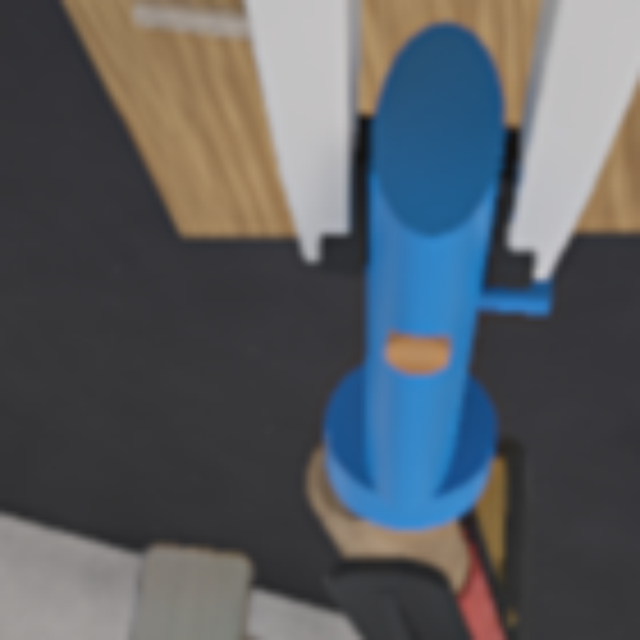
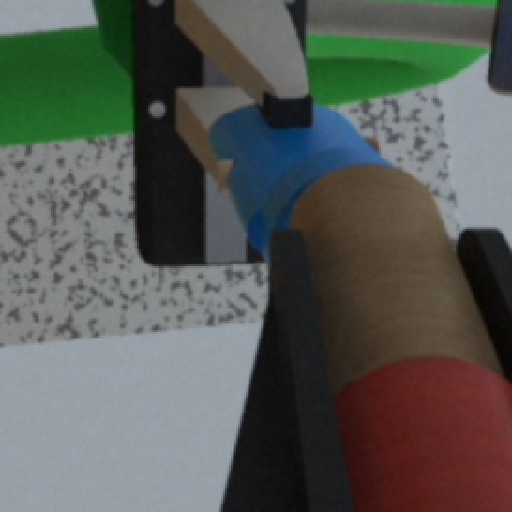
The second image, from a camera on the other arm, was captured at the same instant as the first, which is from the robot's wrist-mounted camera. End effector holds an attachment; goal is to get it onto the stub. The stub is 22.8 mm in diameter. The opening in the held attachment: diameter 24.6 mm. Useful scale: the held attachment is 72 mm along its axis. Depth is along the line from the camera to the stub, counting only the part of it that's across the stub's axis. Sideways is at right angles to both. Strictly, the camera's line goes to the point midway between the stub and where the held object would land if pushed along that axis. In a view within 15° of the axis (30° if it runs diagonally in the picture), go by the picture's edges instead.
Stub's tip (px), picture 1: [369, 470]
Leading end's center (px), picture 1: [407, 458]
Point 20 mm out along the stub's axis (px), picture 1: [342, 414]
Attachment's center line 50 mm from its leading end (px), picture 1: [426, 257]
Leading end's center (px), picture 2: [355, 251]
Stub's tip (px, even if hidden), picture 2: [362, 224]
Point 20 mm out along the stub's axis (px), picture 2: [344, 159]
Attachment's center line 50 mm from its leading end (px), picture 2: [298, 161]
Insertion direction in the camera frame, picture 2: [0.00, 0.35, -0.94]
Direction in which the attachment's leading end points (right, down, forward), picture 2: [0.08, 0.14, -0.99]
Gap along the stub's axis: 0.4 cm
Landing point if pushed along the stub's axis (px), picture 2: [359, 267]
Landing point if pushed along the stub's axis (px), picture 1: [412, 470]
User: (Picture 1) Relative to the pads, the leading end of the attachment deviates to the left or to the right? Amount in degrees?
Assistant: 0 degrees
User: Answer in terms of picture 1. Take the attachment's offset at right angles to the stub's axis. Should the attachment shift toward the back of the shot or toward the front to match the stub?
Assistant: Toward the back
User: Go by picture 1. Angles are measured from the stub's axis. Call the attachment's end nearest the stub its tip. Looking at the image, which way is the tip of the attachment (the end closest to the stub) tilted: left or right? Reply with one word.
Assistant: left
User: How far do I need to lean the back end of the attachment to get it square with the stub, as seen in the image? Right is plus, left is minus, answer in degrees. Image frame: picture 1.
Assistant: -13°
